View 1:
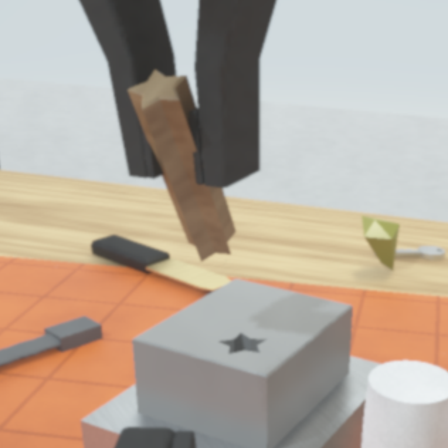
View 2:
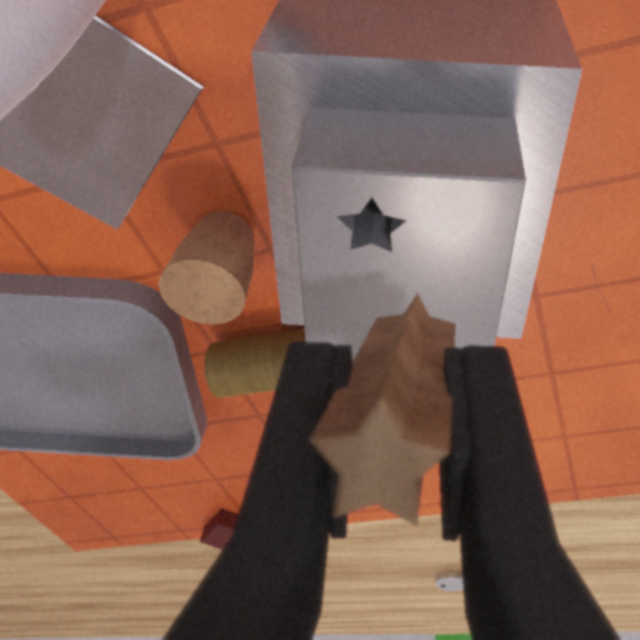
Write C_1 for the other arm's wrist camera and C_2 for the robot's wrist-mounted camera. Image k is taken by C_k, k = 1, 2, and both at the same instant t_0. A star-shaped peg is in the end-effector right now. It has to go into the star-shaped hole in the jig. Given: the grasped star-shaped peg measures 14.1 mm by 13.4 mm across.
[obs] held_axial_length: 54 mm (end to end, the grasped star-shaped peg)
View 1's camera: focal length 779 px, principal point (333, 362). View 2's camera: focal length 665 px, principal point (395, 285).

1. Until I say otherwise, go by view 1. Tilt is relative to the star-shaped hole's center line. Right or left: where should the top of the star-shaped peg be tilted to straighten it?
right
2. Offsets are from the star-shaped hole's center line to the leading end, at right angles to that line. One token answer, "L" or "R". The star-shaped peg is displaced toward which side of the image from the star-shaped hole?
L
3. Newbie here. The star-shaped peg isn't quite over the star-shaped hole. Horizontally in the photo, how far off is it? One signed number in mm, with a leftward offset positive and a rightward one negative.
+8 mm
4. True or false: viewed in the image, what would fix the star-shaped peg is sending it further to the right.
True
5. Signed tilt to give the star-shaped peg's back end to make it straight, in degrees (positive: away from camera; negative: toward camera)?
+28°
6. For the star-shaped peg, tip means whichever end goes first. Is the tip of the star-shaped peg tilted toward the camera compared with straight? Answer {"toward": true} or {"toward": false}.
{"toward": false}
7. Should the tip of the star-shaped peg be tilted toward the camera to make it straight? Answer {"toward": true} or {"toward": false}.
{"toward": true}
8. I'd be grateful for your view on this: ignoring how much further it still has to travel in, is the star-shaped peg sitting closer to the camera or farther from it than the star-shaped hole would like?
farther
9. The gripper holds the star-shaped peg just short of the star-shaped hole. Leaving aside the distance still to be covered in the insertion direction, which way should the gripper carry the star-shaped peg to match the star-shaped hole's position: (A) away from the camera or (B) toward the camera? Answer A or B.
B
